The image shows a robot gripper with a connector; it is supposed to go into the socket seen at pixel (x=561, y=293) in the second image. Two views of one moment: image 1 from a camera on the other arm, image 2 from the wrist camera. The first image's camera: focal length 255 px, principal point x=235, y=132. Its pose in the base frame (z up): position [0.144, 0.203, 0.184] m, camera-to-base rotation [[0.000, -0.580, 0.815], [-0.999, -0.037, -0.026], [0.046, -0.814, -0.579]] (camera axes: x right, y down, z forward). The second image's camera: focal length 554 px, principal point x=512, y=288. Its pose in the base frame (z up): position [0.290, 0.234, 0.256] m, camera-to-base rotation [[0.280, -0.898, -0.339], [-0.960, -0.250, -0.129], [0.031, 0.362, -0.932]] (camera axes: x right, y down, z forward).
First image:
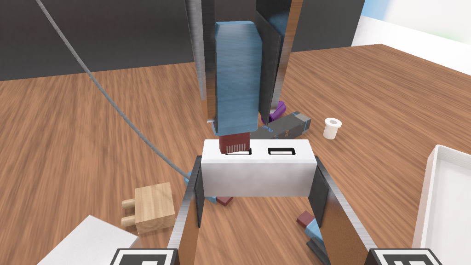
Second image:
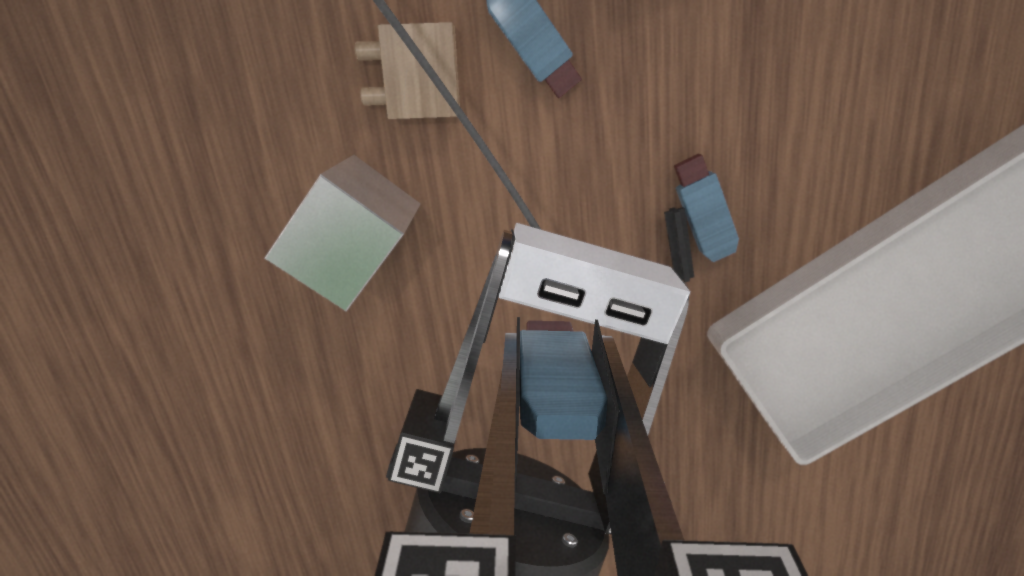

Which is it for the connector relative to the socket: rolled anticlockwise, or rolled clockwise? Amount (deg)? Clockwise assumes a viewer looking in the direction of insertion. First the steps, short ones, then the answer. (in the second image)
Across its tip, its midline runs from x=526, y=328 to x=571, y=329
Matched to the socket, that would run from x=527, y=323 to x=569, y=335
So it's rolled about 15° anticlockwise
Final answer: 15 deg anticlockwise
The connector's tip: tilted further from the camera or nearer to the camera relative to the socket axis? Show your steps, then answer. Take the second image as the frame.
If it were straight, the connector would be seen about 25° from end-on
It's seen about 23° from end-on
Its rear end leans 25 - 23 = 2° nearer to the camera, so its tip points further from the camera
Final answer: Further
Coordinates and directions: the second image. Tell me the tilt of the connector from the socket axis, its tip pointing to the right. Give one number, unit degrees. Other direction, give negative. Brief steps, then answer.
Tip at x=548, y=329
50 mm back along its center line: x=566, y=425
If it were straight, that would be at x=561, y=435
The difference has a component of 6.8 px to the right
At about 5.08 px/mm, that's 6.8 / 5.08 = 1.3 mm
Its rear end leans asin(1.3 / 50) = 1° that way, so its tip points to the left
Final answer: -1
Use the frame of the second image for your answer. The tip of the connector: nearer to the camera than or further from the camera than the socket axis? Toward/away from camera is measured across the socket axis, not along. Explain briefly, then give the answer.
The second image: tip at x=548, y=329, socket at x=561, y=293
The first image: tip at x=234, y=148, socket at x=238, y=151
Let g be the gap along the axis, d the offset away from the second image's camera, and s the offset to the right in the second image
s ≈ -5.3 mm
In the second image it looks 9.2 mm out along the axis: 0.37 g + 0.93 d + 0.04 s = 9.2
In the first image it looks 1.0 mm out along the axis: 0.77 g - 0.57 d + 0.29 s = 1.0
Solving: g = 8.3 mm, d = 6.8 mm
Final answer: Further
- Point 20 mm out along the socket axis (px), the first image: x=238, y=115
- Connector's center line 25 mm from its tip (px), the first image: x=234, y=95
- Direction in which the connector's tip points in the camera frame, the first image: [-0.01, 0.84, 0.54]
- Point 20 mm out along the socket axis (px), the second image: x=567, y=321
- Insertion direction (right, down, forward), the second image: [0.01, -0.35, 0.94]
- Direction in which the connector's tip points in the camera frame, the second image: [-0.01, -0.31, 0.95]
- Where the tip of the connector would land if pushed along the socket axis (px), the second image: x=547, y=317
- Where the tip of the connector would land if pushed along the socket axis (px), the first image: x=234, y=163
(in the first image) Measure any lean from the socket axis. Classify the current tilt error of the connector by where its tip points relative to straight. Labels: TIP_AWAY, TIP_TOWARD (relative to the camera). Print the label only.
TIP_TOWARD
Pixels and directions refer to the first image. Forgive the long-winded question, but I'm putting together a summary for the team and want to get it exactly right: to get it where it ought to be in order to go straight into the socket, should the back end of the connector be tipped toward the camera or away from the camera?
Toward
